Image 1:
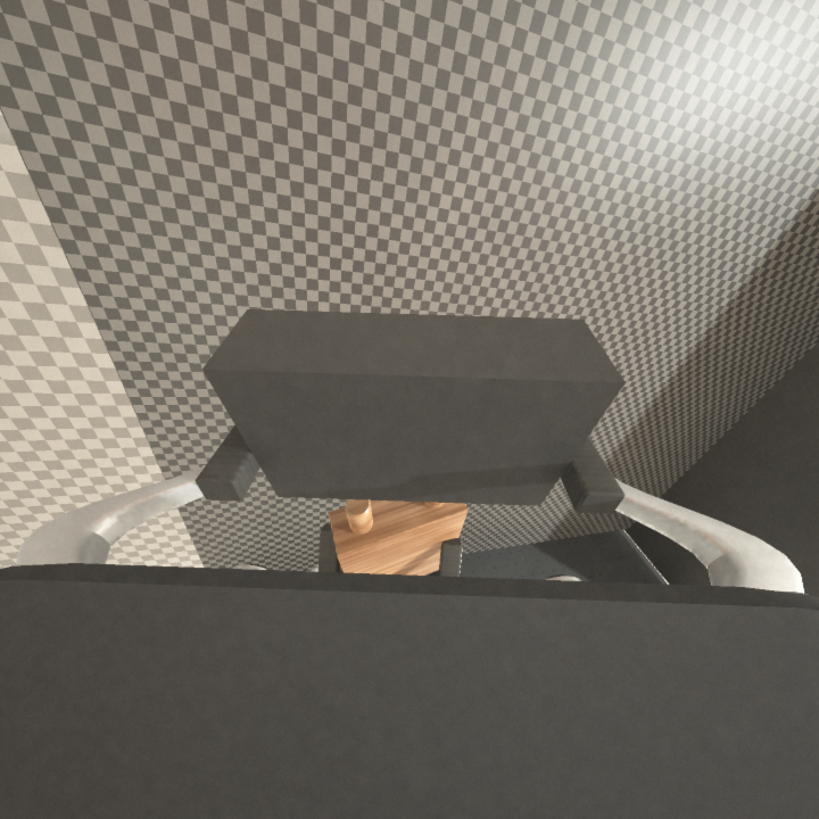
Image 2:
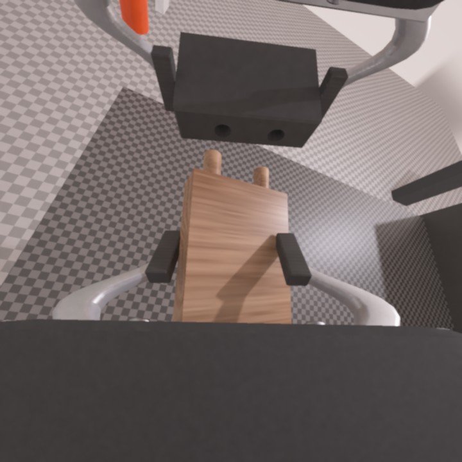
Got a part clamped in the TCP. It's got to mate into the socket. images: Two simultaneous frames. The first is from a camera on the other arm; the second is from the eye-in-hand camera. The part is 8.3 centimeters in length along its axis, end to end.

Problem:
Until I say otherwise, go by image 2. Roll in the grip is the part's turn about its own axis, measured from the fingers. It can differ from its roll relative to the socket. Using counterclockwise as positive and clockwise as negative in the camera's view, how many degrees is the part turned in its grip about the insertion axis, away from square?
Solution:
-26°
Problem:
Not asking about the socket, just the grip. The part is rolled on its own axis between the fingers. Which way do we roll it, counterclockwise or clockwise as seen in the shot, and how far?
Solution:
Counterclockwise, 26°
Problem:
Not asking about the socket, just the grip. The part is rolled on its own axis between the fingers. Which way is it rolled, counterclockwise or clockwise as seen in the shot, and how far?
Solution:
Clockwise, 26°
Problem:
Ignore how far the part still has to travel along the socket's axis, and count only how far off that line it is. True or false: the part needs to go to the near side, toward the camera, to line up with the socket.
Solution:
True
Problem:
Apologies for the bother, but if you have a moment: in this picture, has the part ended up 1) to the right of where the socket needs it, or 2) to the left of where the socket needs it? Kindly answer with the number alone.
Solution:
2
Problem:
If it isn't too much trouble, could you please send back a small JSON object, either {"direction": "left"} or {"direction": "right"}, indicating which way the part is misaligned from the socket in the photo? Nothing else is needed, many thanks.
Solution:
{"direction": "left"}
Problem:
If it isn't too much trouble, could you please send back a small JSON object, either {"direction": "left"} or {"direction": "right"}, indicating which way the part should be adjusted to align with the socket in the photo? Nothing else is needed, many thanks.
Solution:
{"direction": "right"}
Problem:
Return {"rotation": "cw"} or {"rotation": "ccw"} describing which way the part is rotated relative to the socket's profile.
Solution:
{"rotation": "cw"}
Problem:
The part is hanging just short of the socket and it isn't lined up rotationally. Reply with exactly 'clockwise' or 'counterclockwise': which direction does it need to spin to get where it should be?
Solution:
counterclockwise
